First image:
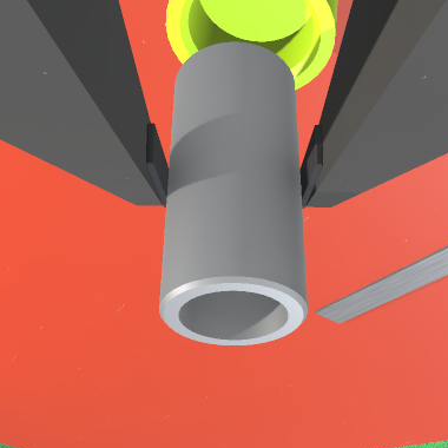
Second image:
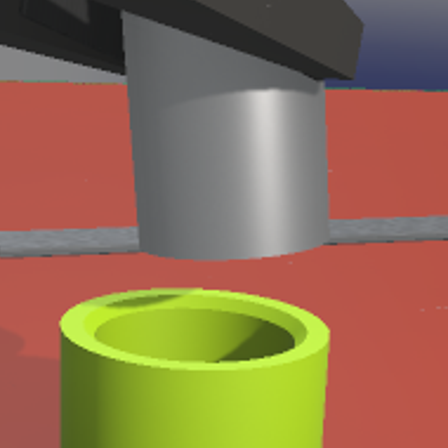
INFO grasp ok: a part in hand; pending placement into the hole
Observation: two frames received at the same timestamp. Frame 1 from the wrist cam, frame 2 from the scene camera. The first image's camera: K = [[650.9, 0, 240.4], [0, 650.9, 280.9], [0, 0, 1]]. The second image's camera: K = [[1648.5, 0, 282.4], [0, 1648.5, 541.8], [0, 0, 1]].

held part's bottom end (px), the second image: (234, 241)
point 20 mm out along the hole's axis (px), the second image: (199, 213)
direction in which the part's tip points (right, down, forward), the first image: [0.00, -0.87, 0.49]
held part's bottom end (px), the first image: (235, 90)
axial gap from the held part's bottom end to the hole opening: 14.4 mm
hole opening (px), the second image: (195, 326)
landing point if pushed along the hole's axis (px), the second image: (231, 320)
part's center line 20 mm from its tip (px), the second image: (228, 123)

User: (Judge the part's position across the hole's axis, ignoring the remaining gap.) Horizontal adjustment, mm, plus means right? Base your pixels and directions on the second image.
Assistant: -6.2 mm

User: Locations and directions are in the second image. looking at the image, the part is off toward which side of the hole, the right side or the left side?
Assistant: the right side
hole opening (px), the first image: (249, 34)

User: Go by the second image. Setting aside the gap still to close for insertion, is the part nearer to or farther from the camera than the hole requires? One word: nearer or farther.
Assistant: farther

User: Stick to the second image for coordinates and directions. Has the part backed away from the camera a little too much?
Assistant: Yes

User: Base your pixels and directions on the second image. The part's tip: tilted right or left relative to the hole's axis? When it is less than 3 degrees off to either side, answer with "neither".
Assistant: right

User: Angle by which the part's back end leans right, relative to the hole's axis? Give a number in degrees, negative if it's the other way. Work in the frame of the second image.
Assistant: -6
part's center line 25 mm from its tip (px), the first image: (234, 161)
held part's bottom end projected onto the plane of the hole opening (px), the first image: (241, 54)
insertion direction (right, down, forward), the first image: [0.12, -0.86, 0.49]

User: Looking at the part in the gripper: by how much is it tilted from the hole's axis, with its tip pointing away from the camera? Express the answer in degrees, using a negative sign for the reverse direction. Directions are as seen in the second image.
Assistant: -4

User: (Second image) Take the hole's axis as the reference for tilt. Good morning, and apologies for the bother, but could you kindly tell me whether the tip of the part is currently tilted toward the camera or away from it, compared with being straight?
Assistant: Toward
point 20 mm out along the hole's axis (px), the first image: (241, 86)

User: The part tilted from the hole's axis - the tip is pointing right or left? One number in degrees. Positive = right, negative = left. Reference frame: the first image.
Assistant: -7

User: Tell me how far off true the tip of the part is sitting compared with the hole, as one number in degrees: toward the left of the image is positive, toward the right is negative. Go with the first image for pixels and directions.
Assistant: 7°
